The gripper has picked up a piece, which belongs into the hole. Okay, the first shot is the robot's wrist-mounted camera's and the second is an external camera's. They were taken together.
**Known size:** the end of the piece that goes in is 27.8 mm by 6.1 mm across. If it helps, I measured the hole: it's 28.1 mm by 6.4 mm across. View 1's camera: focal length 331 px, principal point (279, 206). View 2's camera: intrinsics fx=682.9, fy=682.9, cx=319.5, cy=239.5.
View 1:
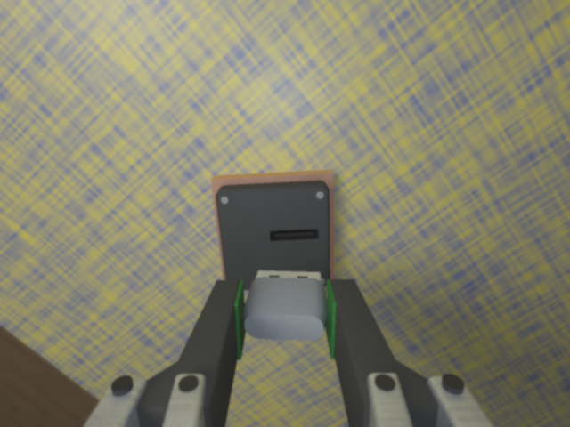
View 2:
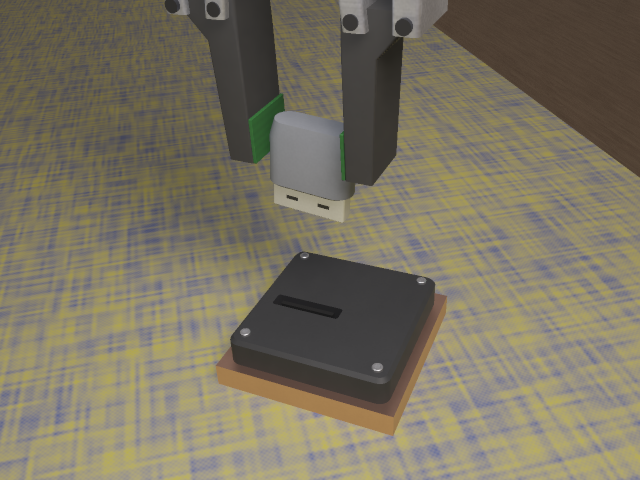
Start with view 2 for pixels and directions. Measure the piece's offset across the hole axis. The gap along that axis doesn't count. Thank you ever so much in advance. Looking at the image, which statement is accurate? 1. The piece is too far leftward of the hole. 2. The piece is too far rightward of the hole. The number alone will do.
2

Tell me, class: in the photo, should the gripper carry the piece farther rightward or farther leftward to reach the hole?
It should carry it farther leftward.

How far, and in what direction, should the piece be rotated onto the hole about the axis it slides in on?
2 degrees counterclockwise

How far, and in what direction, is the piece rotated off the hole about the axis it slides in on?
2 degrees clockwise

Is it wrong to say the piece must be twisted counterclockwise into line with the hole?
No

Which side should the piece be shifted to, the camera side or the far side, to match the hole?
The far side, 1.4 mm.

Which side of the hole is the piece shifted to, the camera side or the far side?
The camera side, 1.4 mm.

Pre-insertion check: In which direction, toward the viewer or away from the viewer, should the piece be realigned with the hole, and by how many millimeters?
Away from the viewer, 1.4 mm

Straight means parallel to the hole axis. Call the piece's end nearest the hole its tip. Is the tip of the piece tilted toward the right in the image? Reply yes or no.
no

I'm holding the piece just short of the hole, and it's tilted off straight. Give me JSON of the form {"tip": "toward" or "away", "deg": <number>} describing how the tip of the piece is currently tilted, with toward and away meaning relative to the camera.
{"tip": "away", "deg": 2}

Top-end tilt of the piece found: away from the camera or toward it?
The top end is tilted 2° toward the camera.

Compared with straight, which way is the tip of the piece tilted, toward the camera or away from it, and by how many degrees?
Away from the camera, 2°
